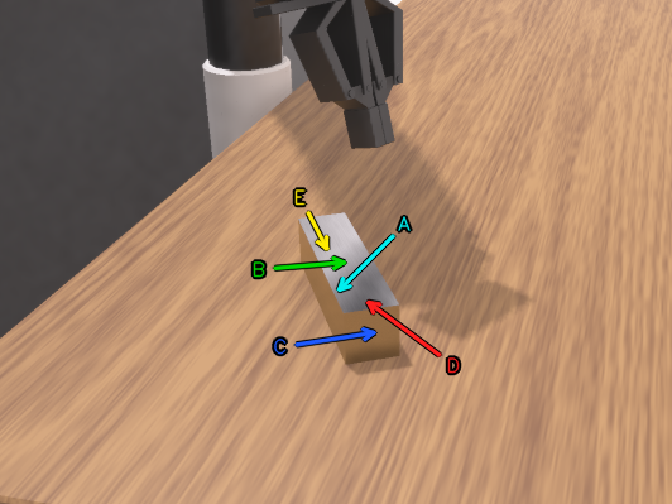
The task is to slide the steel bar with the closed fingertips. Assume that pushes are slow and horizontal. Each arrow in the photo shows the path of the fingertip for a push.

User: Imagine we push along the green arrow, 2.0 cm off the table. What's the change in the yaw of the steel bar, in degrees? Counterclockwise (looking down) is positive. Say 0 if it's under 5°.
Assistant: -24
